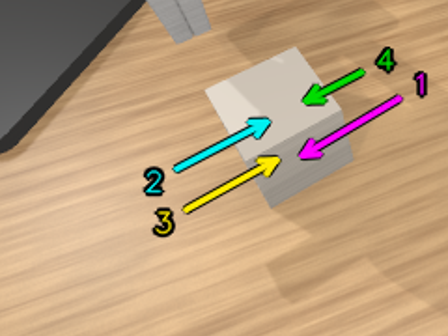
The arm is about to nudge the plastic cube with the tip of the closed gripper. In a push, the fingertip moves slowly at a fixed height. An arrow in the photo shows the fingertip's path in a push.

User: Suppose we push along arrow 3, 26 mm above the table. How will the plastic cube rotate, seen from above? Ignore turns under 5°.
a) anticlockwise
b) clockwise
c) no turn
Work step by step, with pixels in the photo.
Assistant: The push goes from (186, 209) to (276, 160).
In the photo, it goes mostly right.
The center of mass is at (283, 127). Projected to the push's height, it's at (280, 119).
The push's line passes below the center of mass.
Pushing right, below the center of mass, turns it counterclockwise.
Answer: a
